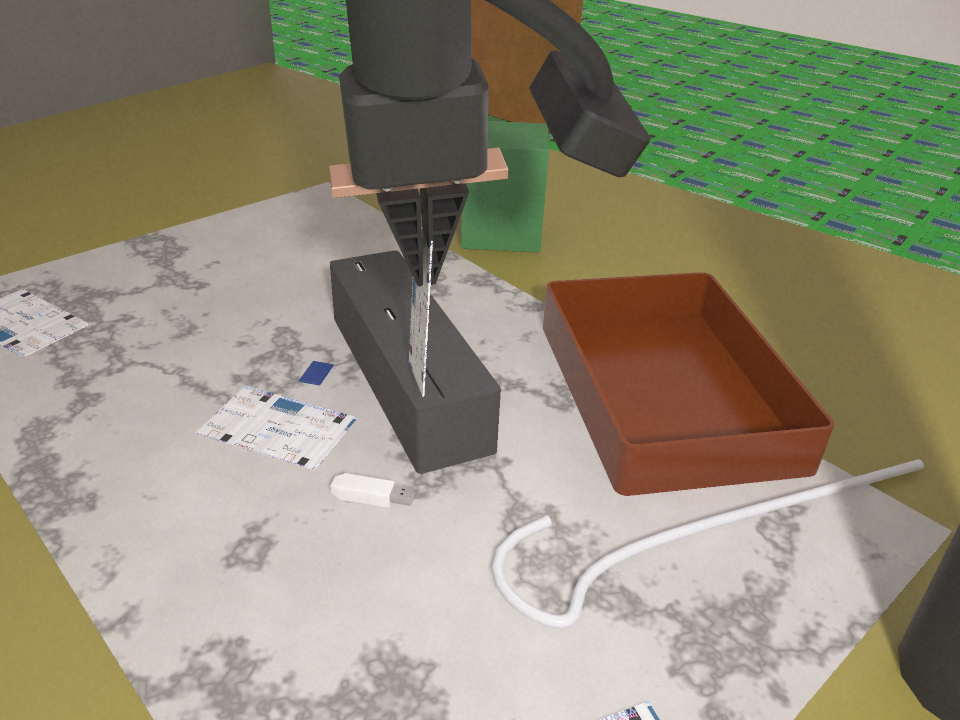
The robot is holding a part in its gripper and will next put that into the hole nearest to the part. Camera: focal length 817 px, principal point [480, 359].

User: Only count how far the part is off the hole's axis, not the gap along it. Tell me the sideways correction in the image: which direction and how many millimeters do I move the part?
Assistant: Right, 6.6 mm
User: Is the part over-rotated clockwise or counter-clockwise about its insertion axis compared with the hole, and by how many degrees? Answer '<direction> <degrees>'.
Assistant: clockwise 11.8
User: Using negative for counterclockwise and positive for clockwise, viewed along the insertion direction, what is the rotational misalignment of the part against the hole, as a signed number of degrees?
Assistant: +11.8°
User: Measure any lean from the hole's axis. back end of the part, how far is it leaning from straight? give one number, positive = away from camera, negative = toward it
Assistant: +15.0°
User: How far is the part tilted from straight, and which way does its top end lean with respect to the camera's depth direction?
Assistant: 15.0 degrees, top end away from the camera
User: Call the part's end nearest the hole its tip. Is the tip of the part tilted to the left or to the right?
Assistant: The tip is tilted to the left.
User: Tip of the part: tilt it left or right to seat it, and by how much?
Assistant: Right by 3.2°
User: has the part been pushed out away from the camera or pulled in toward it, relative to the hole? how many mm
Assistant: pulled in toward the camera, 21.1 mm
